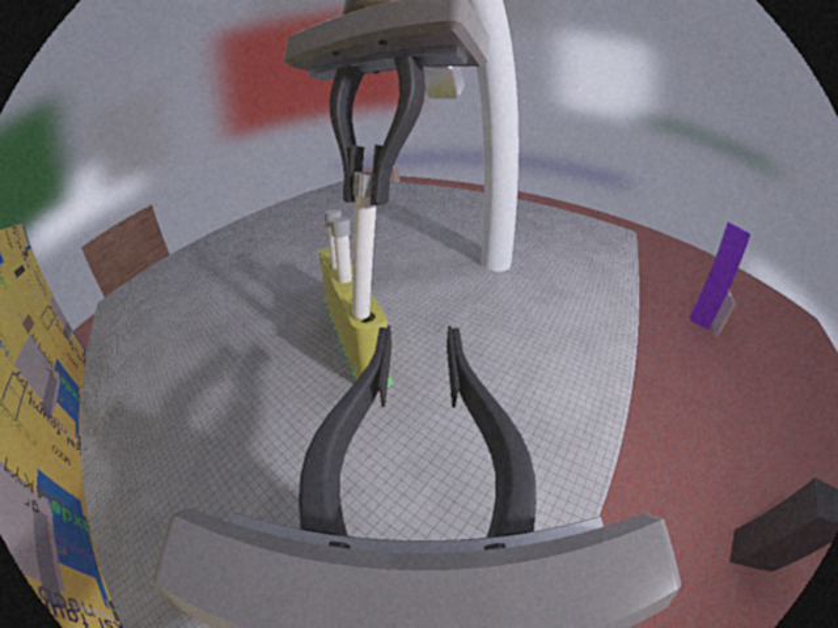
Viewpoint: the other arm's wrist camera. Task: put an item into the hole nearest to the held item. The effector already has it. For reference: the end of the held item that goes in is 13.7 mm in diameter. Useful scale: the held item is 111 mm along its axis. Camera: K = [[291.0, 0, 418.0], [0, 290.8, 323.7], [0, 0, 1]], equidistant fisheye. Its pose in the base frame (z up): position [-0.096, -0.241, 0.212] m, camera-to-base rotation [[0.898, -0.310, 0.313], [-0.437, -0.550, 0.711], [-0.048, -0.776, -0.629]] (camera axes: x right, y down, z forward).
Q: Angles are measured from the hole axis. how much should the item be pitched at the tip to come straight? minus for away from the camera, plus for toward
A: +1.7°
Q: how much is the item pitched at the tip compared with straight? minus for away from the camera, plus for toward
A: -1.7°
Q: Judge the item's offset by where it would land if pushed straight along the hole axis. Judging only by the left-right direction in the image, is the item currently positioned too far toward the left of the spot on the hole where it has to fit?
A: Yes
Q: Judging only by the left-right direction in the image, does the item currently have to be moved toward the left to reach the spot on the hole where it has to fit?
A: No
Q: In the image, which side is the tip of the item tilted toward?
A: Left
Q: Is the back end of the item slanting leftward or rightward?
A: It slants rightward.
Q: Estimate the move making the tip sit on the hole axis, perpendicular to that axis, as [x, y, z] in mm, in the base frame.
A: [2.9, -4.1, -0.3]
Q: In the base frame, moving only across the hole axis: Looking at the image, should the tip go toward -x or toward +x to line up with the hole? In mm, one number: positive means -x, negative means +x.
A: -2.9
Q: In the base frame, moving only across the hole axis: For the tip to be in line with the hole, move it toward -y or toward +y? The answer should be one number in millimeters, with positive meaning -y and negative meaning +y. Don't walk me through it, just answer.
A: 4.1
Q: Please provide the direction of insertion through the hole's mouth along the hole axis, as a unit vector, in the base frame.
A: [-0.10, 0.00, -1.00]
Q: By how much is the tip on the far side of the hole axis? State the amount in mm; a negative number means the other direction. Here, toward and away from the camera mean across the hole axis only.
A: 3.3
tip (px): (360, 314)
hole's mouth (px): (365, 316)
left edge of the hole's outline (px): (355, 317)
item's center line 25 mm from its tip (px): (361, 287)
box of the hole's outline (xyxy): [355, 311, 376, 322]
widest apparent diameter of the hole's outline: 20 px
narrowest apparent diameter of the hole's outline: 12 px
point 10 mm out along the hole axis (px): (364, 306)
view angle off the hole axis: 55.0°
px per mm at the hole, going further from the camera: 0.7
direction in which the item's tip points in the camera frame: [-0.13, 0.79, 0.60]
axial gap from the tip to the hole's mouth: 0.7 mm
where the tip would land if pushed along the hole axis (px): (360, 315)
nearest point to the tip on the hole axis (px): (365, 316)
